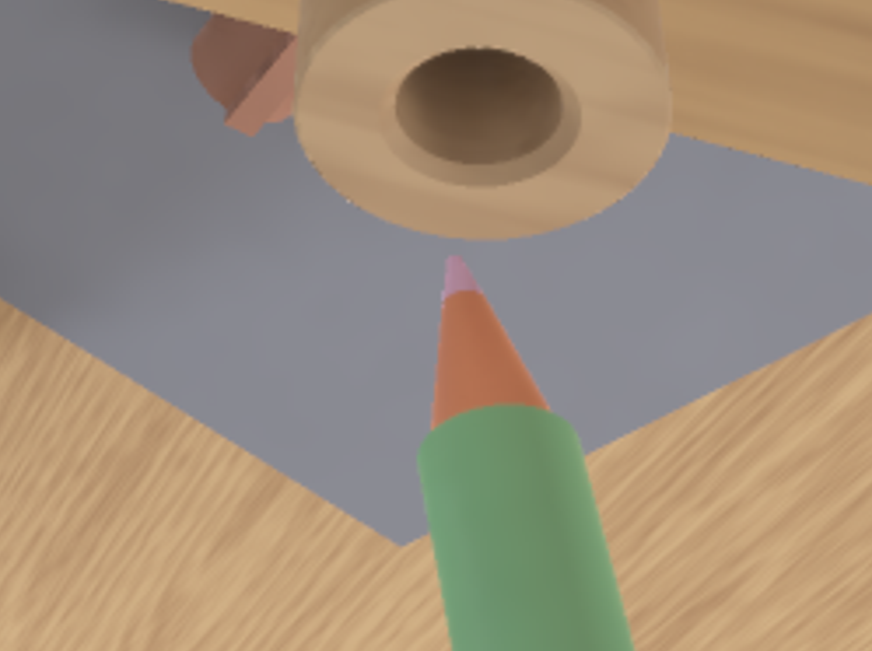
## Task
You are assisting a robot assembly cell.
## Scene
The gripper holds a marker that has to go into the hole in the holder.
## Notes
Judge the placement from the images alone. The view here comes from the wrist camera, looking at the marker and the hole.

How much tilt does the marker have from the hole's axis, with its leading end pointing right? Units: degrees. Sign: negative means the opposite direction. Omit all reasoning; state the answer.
-9
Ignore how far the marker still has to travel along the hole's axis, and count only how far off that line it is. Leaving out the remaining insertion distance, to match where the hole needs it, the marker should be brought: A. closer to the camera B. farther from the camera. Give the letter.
A
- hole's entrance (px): x=478, y=119
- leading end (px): x=454, y=259
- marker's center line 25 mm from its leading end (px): x=518, y=545
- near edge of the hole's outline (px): x=477, y=58
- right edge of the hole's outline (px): x=564, y=118
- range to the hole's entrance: 14.9 cm
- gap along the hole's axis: 6.8 mm
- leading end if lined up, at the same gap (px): x=480, y=184
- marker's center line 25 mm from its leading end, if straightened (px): x=459, y=545
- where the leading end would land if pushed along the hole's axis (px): x=453, y=194
